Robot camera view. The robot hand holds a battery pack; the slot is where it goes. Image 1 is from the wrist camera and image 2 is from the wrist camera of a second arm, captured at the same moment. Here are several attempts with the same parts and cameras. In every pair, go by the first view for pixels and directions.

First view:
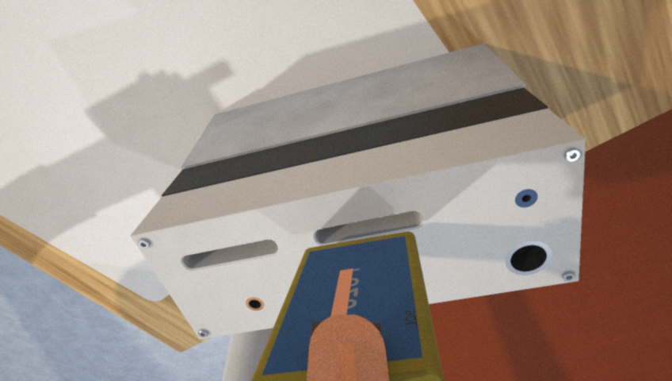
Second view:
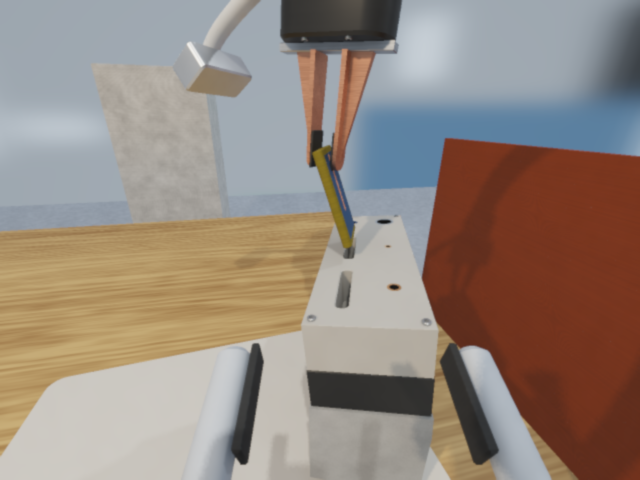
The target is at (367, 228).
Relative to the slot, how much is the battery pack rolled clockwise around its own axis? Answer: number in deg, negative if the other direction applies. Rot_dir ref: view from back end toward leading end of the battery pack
1
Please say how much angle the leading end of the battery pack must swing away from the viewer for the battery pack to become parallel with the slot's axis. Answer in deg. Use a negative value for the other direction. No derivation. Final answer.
-14
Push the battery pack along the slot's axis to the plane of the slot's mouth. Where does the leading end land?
(359, 231)

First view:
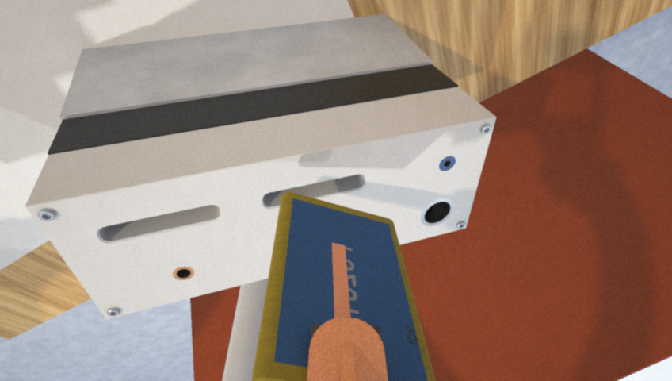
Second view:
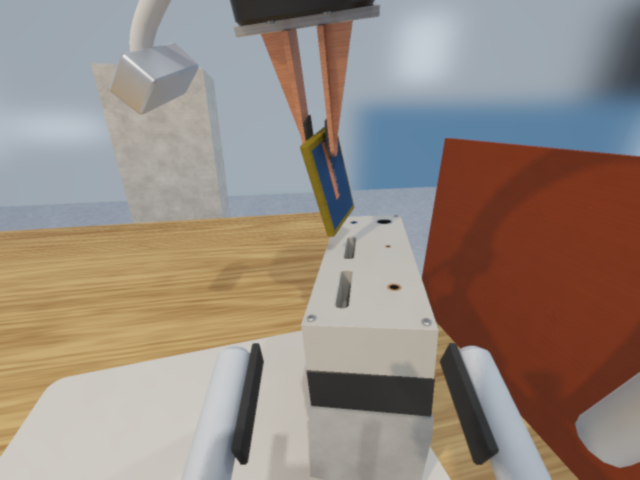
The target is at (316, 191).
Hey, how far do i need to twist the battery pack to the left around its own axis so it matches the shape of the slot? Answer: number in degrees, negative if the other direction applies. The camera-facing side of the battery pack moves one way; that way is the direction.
22
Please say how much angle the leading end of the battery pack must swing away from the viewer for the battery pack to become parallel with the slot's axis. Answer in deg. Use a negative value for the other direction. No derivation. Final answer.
-12
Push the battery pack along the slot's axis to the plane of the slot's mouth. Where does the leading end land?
(322, 178)

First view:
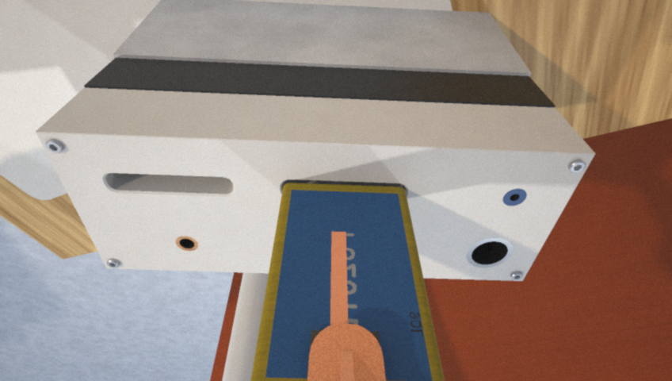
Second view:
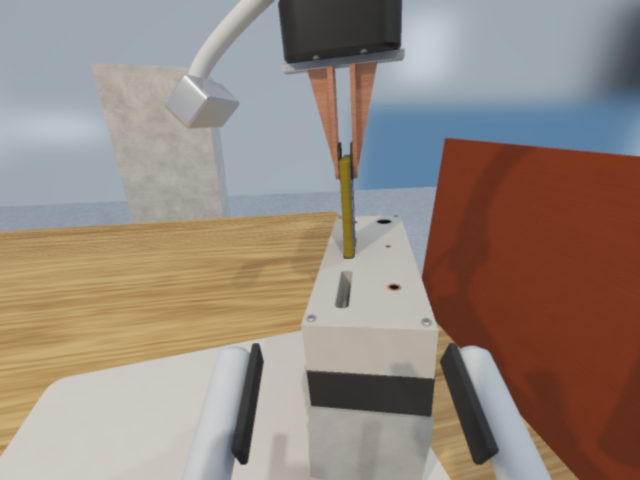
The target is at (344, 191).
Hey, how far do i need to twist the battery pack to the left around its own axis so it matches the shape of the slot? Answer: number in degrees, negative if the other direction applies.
0
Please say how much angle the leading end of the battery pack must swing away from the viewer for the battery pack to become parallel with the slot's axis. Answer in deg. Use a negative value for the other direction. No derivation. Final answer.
0
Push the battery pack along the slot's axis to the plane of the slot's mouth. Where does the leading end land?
(344, 191)

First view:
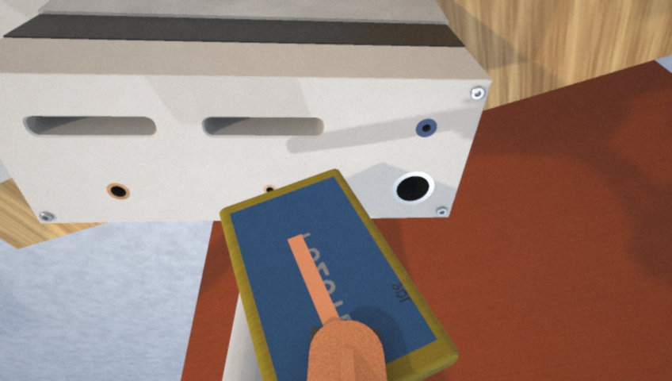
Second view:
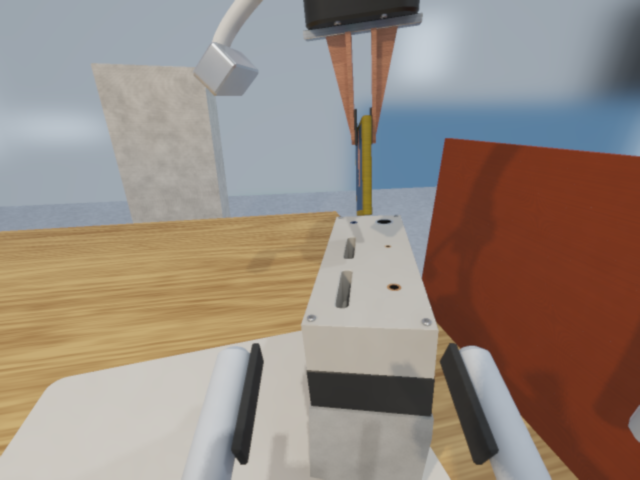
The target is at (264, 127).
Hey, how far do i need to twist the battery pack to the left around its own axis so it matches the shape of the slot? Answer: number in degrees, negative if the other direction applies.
-10
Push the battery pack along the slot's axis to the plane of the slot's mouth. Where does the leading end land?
(284, 153)

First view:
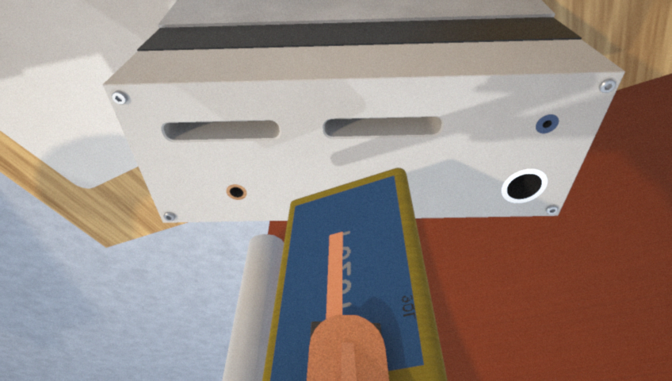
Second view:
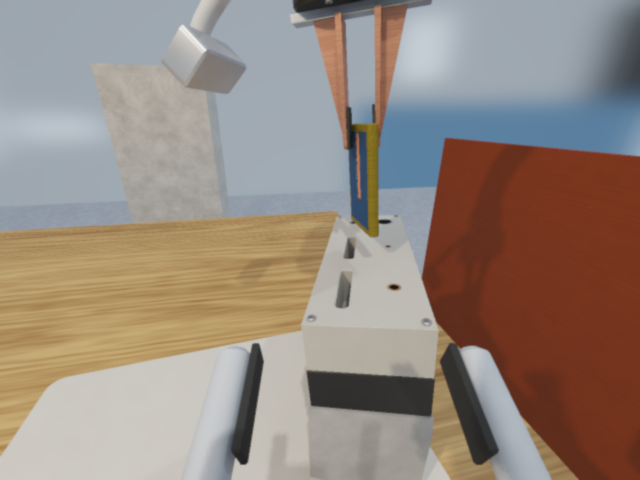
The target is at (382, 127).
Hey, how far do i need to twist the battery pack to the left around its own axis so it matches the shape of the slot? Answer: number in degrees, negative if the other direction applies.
-21
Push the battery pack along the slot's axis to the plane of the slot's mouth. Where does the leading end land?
(345, 154)
